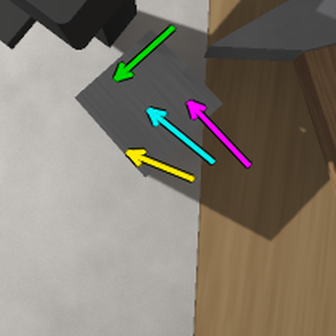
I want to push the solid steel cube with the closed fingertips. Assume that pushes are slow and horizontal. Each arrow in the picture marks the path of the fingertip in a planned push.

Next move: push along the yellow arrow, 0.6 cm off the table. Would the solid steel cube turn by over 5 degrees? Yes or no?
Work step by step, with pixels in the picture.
The push goes from (191, 178) to (129, 152).
In the picture, it goes mostly left.
The center of mass is at (148, 106). Projected to the push's height, it's at (149, 110).
The push's line passes below the center of mass.
Pushing left, below the center of mass, turns it clockwise.
Answer: Yes
